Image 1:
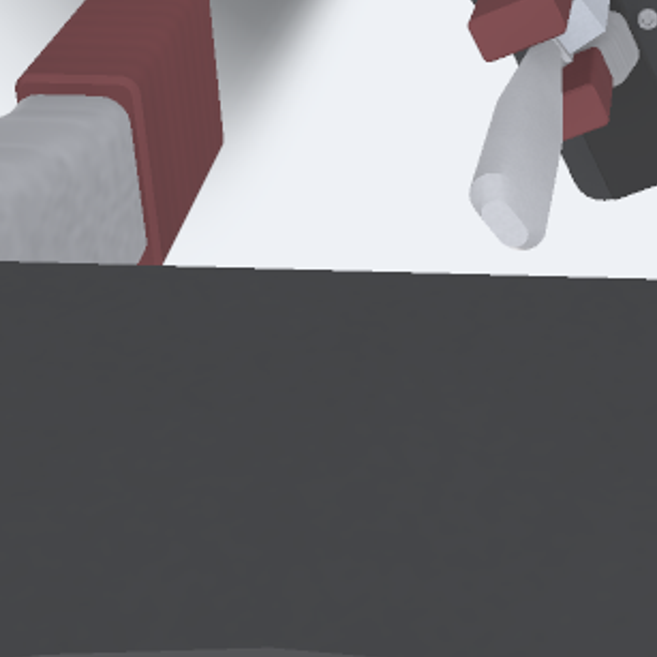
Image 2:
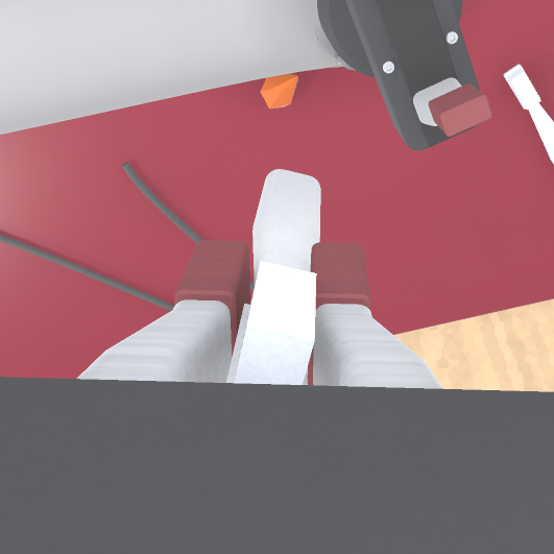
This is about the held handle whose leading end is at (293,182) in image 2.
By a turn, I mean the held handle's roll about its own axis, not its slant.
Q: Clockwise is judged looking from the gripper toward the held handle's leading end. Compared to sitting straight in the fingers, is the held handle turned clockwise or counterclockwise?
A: clockwise
